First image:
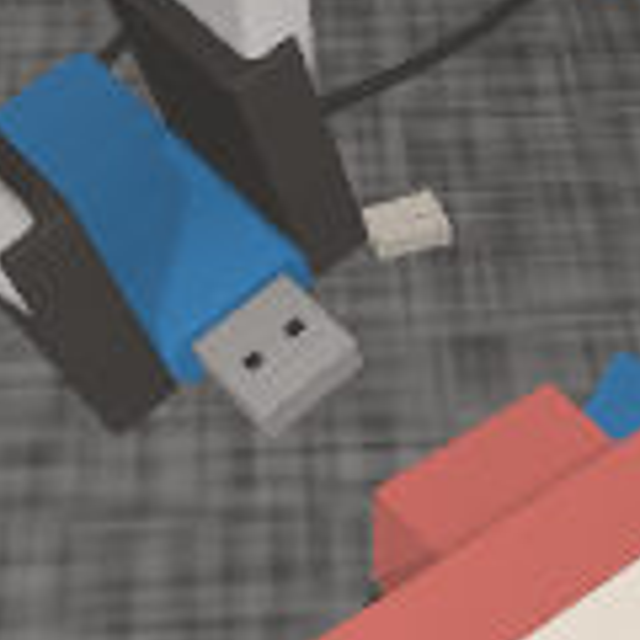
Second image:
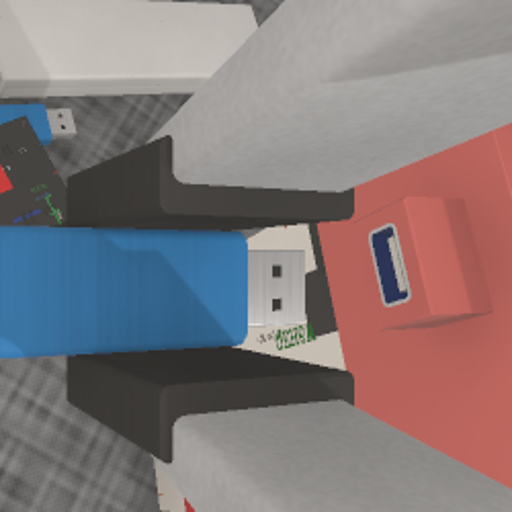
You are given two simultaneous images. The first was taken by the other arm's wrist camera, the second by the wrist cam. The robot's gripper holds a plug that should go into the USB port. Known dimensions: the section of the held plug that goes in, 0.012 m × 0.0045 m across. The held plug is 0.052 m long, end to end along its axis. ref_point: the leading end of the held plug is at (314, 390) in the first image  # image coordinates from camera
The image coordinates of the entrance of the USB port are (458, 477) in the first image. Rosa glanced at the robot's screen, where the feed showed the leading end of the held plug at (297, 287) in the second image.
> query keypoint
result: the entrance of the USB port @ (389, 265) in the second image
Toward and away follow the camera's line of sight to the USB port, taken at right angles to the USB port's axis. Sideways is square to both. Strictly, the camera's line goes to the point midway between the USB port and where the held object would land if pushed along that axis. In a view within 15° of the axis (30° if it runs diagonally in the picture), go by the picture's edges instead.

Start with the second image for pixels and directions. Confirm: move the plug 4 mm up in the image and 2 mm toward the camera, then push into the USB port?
No. Turn the plug 16° counterclockwise, as seen from its tail end. Then make that move, and slide it straight in.

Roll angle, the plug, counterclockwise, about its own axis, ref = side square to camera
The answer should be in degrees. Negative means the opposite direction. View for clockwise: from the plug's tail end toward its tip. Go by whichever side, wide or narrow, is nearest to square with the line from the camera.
-2
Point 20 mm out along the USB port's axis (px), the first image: (328, 349)
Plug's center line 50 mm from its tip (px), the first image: (46, 122)
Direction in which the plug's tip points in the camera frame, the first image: [0.64, 0.57, -0.52]
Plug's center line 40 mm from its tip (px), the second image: (65, 290)
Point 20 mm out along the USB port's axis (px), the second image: (294, 265)
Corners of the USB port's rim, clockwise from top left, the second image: (370, 235), (392, 225), (409, 297), (385, 304)
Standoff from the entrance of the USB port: 18 mm
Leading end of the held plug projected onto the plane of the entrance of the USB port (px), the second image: (382, 285)
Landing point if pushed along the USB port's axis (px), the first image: (432, 509)

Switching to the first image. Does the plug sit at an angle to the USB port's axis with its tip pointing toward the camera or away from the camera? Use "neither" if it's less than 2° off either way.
neither
